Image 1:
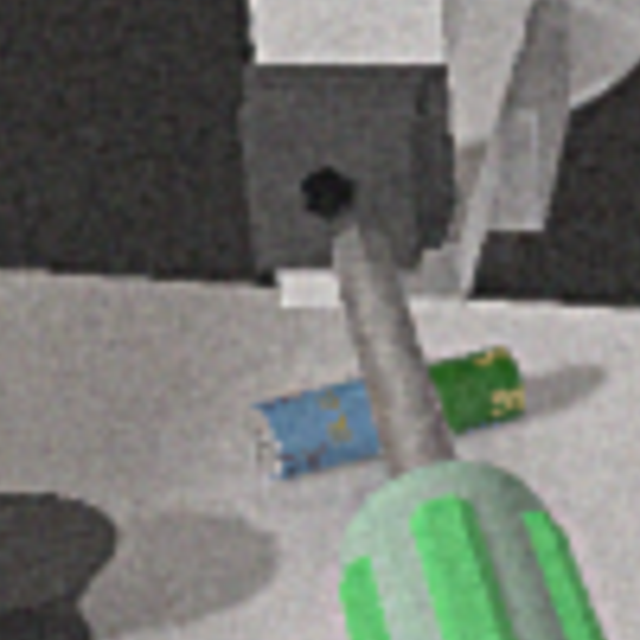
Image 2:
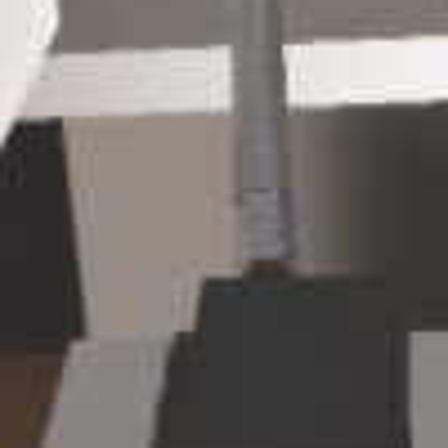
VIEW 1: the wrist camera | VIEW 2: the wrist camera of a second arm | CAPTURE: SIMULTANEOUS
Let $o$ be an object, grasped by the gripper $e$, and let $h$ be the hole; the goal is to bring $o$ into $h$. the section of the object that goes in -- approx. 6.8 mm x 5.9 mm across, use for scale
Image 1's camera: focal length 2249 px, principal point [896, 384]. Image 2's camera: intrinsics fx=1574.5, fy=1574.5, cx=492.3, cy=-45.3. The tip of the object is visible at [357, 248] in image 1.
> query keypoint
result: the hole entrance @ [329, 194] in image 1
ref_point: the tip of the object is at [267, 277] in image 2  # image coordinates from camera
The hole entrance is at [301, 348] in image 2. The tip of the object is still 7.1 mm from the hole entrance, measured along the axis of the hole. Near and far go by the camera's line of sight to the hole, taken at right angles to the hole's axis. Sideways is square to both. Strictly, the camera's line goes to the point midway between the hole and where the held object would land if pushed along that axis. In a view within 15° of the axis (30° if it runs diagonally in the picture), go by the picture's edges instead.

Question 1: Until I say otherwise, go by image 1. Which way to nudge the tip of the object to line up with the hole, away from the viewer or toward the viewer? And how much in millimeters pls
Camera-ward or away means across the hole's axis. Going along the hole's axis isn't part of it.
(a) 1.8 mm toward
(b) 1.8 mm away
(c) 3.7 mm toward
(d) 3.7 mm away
a

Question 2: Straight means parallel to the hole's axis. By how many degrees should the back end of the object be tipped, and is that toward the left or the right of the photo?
16°, toward the left.

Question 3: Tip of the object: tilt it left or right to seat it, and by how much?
Right by 16°
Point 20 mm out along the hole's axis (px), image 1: [298, 260]
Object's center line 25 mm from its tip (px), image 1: [389, 353]
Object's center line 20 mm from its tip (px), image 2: [261, 142]
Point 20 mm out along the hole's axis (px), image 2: [309, 237]
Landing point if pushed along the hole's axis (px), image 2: [262, 318]
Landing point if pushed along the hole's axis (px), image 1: [367, 225]
